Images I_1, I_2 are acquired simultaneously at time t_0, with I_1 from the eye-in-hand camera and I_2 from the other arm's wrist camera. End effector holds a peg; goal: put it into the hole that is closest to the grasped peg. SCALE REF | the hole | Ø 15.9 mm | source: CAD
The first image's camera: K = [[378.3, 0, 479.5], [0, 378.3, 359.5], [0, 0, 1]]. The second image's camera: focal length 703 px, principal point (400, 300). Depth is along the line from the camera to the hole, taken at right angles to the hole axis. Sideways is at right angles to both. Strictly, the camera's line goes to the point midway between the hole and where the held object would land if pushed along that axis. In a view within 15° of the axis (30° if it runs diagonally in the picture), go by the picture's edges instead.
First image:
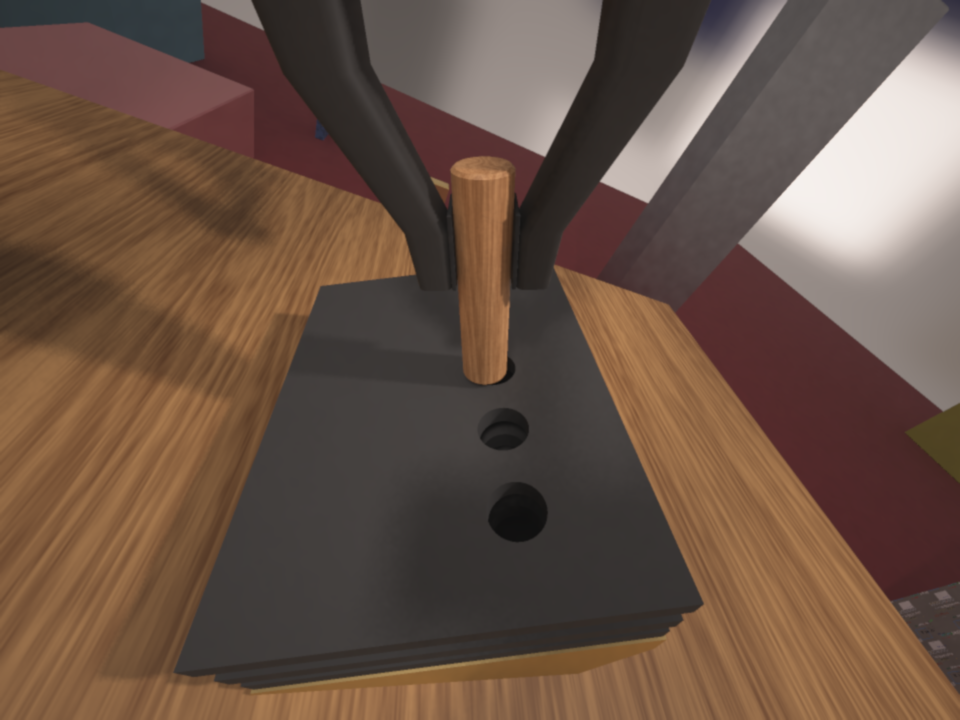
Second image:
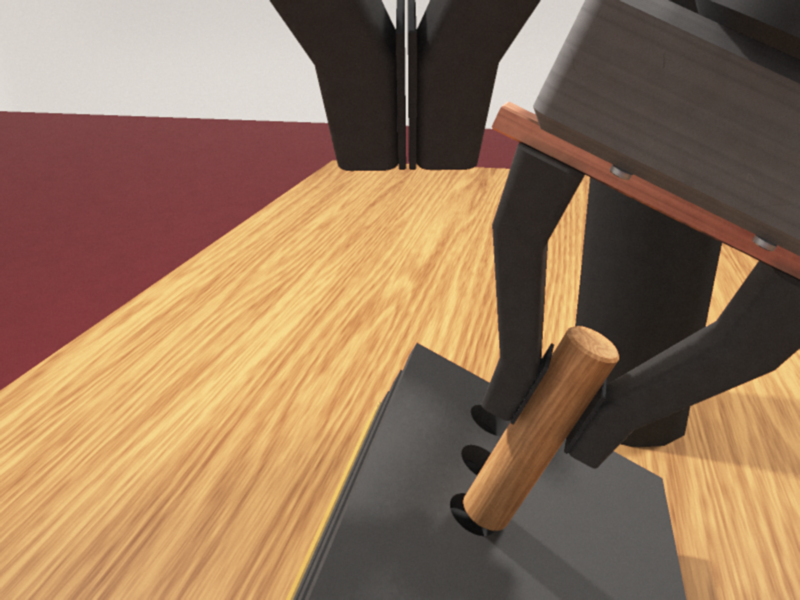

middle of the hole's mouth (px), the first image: (493, 368)
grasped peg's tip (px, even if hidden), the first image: (484, 370)
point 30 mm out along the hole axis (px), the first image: (487, 299)
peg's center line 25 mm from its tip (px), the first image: (484, 312)
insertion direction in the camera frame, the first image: [0.08, 0.71, 0.70]
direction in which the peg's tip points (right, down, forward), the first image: [0.02, 0.73, 0.69]
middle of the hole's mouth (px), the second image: (472, 514)
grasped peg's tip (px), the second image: (485, 512)
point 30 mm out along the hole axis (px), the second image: (523, 446)
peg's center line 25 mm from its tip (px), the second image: (522, 454)
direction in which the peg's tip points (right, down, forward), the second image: [-0.37, 0.81, 0.46]
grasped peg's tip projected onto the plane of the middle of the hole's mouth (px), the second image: (482, 515)
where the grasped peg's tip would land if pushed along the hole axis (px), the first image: (485, 373)
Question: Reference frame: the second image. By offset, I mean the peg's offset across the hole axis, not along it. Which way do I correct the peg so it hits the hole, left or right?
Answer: left
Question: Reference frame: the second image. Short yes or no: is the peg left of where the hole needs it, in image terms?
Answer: No
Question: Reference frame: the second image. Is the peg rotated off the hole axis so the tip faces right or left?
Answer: right
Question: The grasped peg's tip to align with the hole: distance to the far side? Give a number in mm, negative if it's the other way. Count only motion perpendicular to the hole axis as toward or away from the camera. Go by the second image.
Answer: -2.6
